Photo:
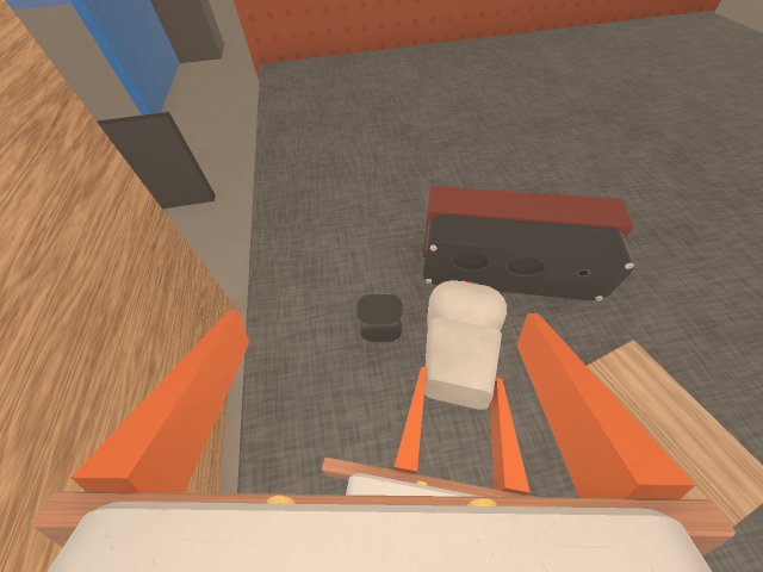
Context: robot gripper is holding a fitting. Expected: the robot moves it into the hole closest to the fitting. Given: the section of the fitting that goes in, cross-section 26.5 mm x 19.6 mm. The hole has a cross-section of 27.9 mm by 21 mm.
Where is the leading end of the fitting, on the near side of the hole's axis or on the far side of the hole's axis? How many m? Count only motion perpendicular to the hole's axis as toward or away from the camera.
far side, 0.0007 m
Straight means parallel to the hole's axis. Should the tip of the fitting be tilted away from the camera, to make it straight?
No
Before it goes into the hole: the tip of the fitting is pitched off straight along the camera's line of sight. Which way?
Away from the lens
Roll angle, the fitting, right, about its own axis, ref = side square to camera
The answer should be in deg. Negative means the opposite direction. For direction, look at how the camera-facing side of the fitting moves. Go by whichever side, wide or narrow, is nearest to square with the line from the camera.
6
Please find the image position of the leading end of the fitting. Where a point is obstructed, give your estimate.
(467,290)
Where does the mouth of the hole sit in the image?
(470,262)
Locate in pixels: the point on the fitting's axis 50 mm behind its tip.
(461,344)
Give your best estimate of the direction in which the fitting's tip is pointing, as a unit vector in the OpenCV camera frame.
[0.25, -0.67, 0.70]
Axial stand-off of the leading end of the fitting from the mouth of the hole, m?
0.0266 m
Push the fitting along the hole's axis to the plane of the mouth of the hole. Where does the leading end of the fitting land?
(467,262)
